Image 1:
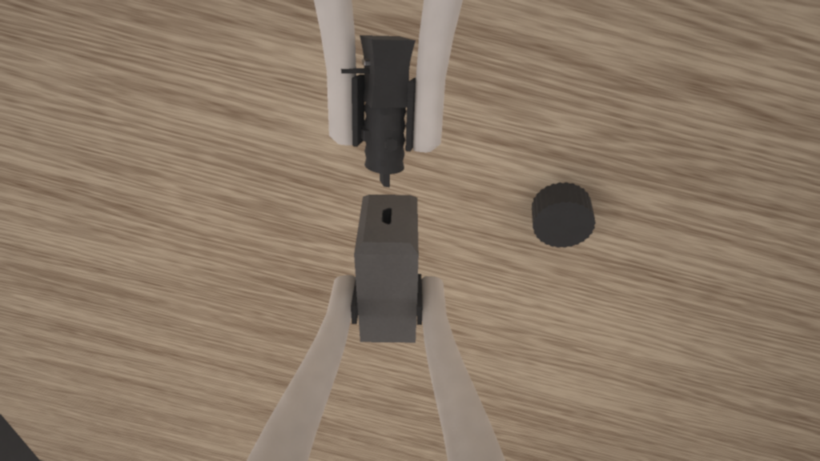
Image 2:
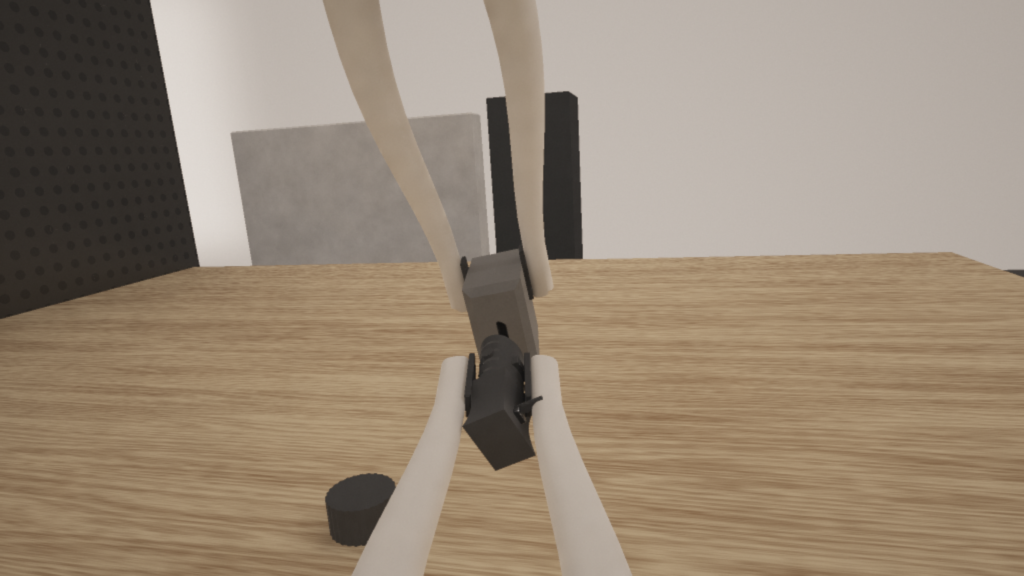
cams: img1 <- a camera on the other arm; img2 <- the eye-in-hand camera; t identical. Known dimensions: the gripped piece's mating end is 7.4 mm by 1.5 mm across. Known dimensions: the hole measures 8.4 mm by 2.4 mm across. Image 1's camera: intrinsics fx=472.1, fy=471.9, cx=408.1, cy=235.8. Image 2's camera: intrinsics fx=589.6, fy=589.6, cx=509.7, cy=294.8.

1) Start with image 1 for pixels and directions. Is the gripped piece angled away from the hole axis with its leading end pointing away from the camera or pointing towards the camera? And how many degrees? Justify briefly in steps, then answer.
If it were straight, the gripped piece would be seen about 60° from end-on
It's seen about 70° from end-on
Its back end leans 70 - 60 = 10° away from the camera, so its leading end points towards the camera
Final answer: towards, 10 deg

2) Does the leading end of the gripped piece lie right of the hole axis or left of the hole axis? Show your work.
Leading end at [384, 183], hole at [386, 215]
Gap along the axis ≈ 12.0 mm
Pushed straight in, it lands at [384, 218]
Its miss has a component of 2.1 px left
Scale that way ≈ 3.39 px/mm
Offset = 2.1 / 3.39 = 0.6 mm
Final answer: left

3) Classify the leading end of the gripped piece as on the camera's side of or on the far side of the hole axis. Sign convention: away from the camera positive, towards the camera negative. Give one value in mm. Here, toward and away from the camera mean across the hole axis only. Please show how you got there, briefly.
Image 1: leading end at [384, 183], hole at [386, 215]
Image 2: leading end at [502, 345], hole at [503, 334]
Let g be the gap along the axis, d the offset away from image 1's camera, and s the offset to the right in image 1
s ≈ -0.6 mm
In image 1 it looks 9.1 mm out along the axis: 0.83 g + 0.56 d = 9.1
In image 2 it looks 3.1 mm out along the axis: 0.38 g + 0.87 d + 0.32 s = 3.1
Solving: g = 11.9 mm, d = -1.4 mm
Final answer: -1.4

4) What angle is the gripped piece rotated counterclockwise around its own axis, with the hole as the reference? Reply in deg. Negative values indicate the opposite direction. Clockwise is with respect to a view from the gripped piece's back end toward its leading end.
16
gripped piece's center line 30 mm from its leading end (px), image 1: [385, 70]
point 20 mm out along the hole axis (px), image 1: [385, 154]
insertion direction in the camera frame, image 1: [-0.01, 0.80, 0.60]
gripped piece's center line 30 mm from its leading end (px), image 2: [500, 418]
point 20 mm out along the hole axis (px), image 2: [500, 363]
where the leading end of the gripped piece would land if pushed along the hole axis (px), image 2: [504, 329]
